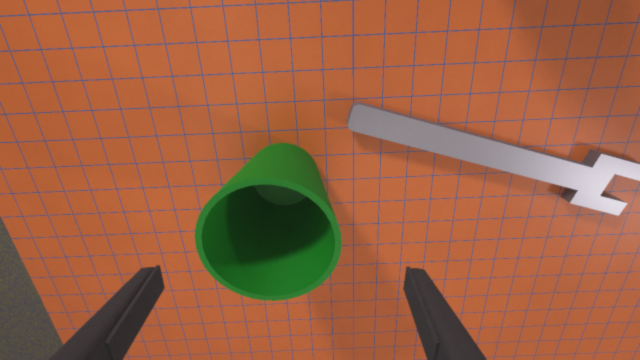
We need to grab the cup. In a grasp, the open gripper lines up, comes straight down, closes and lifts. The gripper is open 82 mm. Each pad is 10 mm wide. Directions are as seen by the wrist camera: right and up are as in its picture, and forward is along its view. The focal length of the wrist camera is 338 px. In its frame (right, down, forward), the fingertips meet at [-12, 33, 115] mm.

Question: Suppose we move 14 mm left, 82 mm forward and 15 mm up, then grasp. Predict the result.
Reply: It's held firmly, and lifts cleanly.
